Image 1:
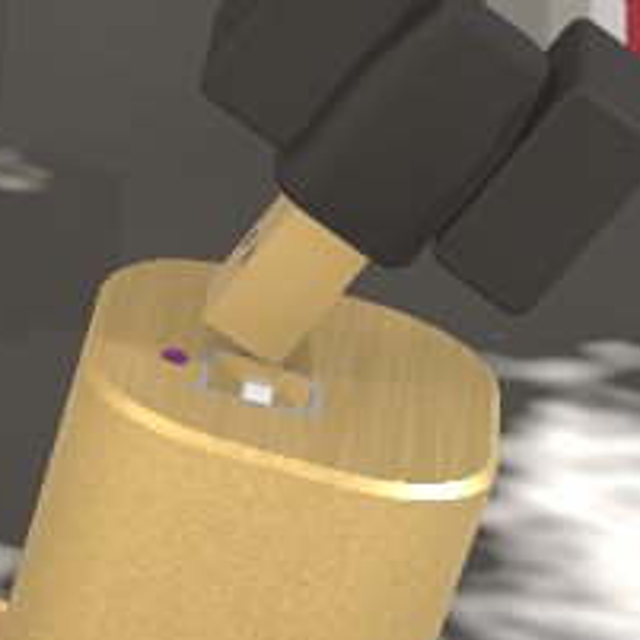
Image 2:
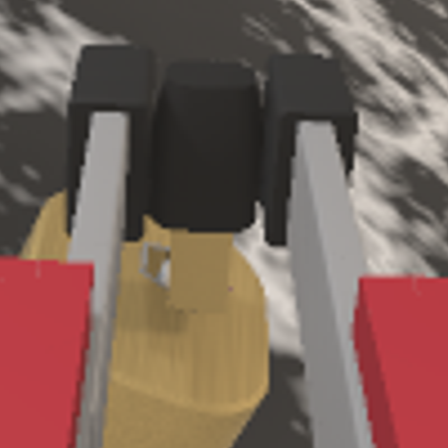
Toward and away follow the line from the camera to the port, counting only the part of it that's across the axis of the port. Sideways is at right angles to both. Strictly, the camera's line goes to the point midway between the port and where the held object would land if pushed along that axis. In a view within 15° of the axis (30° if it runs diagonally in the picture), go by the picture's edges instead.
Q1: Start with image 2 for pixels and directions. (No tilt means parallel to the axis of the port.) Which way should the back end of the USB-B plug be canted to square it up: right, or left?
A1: It should be canted right.
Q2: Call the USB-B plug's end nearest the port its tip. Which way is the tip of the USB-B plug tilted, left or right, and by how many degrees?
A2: Right, 21 degrees
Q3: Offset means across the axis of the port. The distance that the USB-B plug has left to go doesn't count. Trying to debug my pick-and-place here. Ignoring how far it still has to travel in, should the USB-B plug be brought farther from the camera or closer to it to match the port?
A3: Farther
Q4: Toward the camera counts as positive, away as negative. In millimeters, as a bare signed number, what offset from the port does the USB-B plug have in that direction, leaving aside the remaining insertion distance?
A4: 5.5
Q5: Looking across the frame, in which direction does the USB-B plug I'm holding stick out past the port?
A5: To the right.
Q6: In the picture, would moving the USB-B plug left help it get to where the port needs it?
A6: Yes
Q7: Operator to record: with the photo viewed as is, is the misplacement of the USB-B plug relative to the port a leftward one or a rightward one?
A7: Rightward
